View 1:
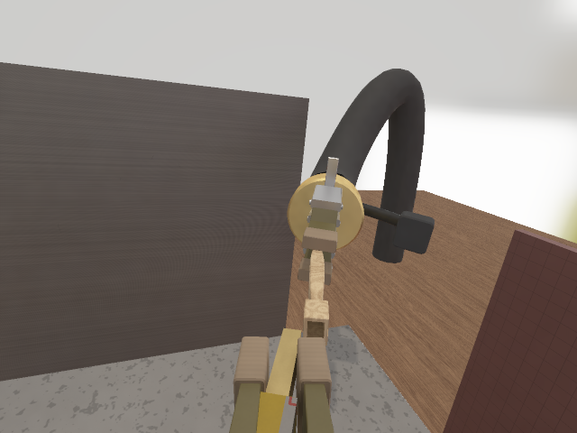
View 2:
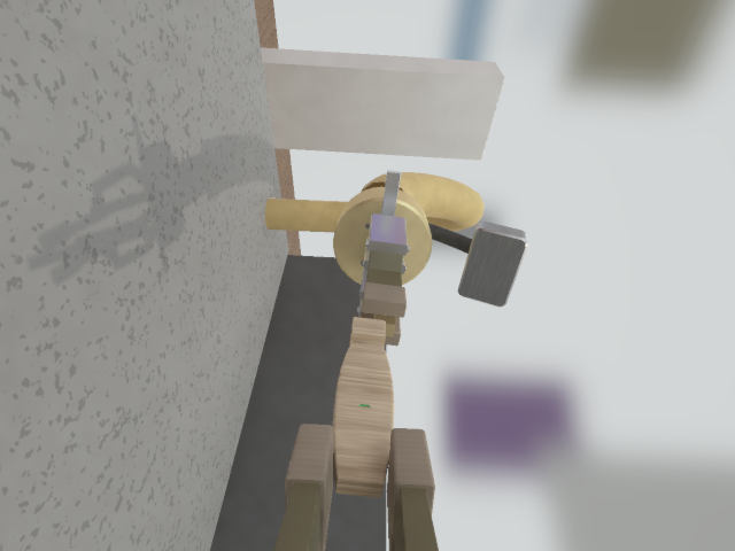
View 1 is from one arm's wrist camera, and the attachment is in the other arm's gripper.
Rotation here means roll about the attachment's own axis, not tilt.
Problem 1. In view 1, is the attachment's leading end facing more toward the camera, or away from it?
toward
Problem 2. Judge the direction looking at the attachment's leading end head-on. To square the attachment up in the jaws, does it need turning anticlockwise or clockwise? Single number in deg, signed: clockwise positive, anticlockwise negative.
4
